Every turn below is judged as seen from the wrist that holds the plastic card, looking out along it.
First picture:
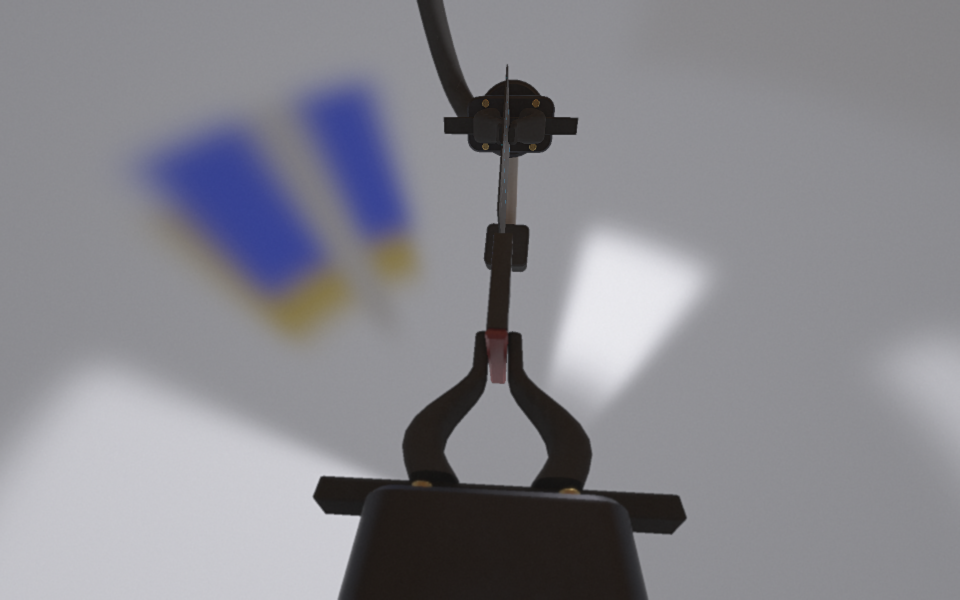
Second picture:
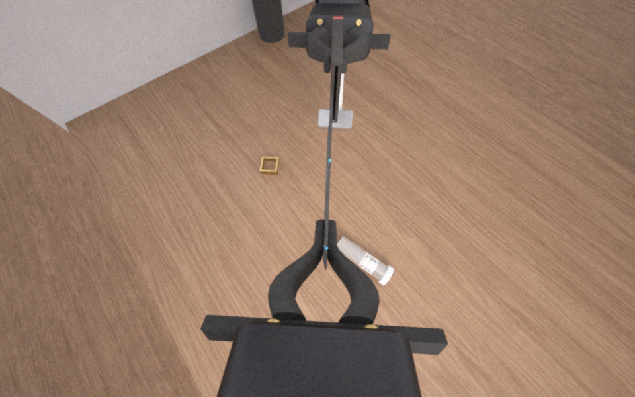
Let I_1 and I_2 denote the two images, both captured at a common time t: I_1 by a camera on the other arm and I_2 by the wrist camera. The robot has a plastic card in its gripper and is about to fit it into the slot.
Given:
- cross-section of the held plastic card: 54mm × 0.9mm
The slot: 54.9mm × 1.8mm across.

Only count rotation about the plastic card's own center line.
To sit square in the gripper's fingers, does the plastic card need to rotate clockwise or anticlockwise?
Anticlockwise

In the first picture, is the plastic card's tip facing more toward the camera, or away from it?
Toward
